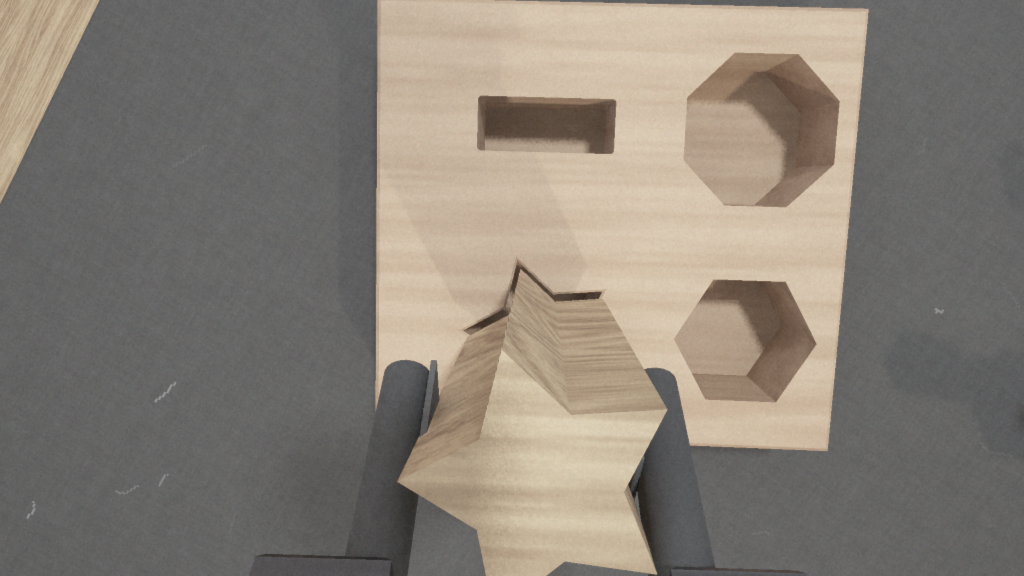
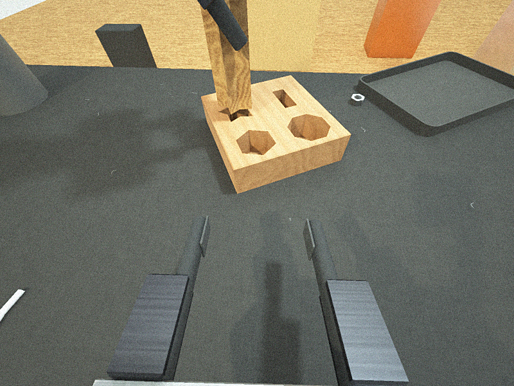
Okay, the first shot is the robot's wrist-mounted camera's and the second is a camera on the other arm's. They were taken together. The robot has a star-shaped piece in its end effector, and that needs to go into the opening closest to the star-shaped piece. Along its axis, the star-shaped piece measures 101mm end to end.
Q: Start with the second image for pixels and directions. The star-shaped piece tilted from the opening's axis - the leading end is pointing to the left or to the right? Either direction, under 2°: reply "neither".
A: neither
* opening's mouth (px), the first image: (538, 333)
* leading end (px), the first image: (541, 339)
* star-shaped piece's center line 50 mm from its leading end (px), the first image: (541, 388)
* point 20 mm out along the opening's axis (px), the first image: (538, 349)
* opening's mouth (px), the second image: (237, 110)
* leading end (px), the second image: (236, 103)
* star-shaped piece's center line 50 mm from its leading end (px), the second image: (231, 53)
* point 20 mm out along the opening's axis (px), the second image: (235, 93)
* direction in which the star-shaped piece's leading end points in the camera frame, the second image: [0.04, 0.59, 0.81]
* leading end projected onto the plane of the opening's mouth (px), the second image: (237, 110)
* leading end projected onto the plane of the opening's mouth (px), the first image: (541, 333)
